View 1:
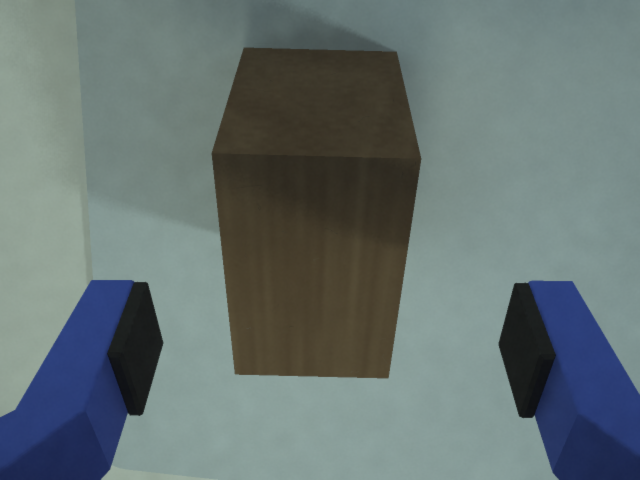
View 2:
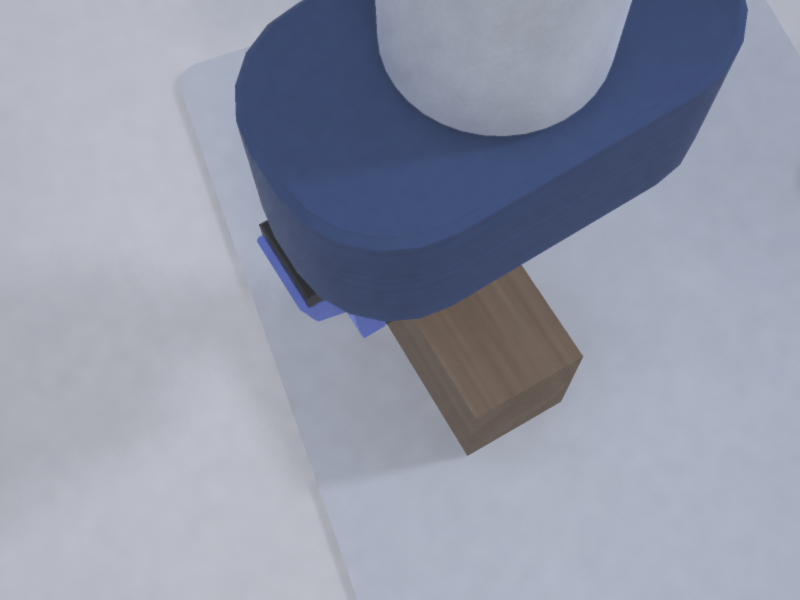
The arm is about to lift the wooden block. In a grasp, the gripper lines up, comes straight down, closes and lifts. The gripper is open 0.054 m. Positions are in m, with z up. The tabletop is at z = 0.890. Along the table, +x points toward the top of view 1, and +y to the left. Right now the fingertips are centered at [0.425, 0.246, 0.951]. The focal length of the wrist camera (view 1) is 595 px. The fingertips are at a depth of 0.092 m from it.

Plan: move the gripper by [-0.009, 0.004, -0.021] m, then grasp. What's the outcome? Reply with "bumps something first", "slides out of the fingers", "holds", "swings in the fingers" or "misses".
holds

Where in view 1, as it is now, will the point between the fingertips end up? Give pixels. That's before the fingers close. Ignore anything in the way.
[308, 265]

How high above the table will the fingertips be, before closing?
0.039 m

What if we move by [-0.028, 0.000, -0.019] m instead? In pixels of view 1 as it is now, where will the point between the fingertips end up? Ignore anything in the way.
[328, 341]

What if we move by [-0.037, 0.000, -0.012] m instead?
[329, 394]
